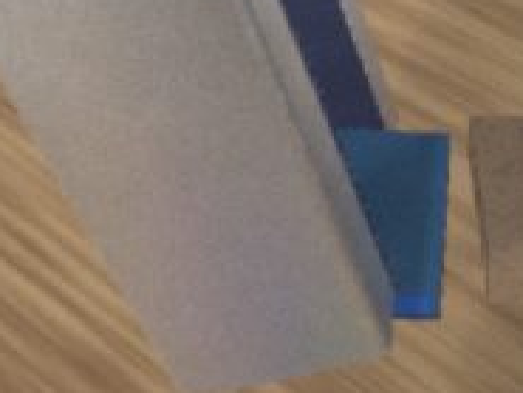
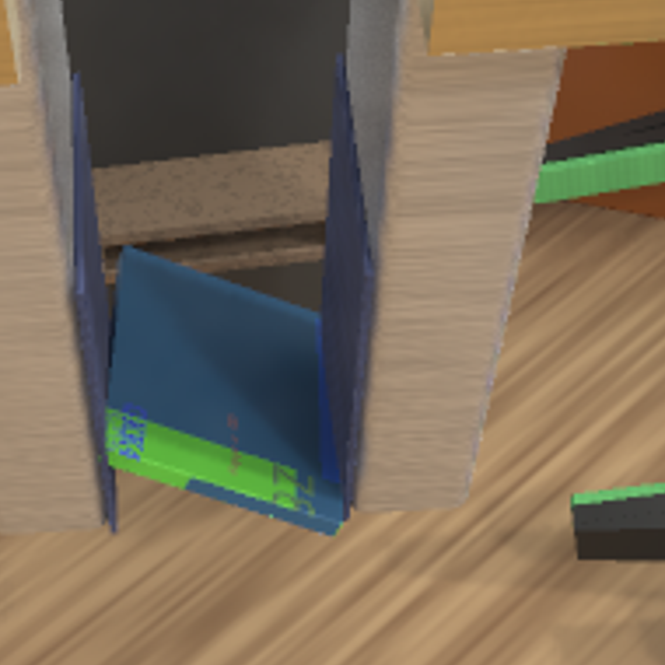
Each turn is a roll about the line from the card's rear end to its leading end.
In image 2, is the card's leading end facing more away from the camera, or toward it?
Away

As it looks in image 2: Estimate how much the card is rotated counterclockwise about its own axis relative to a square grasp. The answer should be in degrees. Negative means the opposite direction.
-25

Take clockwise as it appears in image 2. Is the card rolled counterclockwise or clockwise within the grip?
Clockwise

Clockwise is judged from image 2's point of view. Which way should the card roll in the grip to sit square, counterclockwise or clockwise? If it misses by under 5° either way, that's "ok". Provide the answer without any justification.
Counterclockwise
